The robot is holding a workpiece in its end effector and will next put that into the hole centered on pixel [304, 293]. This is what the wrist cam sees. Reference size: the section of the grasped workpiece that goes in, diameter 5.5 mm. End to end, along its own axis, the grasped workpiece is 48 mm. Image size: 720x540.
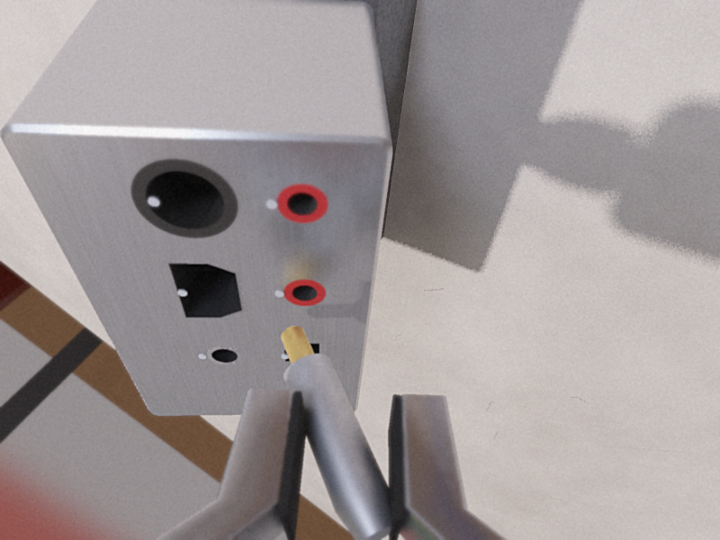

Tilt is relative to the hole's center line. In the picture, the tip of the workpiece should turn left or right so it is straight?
right

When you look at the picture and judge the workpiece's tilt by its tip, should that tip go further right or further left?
The tip should go further right.

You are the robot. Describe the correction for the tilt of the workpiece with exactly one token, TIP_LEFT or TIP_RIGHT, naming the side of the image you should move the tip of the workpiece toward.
TIP_RIGHT

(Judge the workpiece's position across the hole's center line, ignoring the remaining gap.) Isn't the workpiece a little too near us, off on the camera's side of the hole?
No

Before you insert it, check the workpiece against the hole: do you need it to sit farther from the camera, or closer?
Closer

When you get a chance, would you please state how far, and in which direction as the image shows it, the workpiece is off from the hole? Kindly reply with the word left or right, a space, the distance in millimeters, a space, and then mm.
left 2.7 mm

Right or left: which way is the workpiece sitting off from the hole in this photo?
left
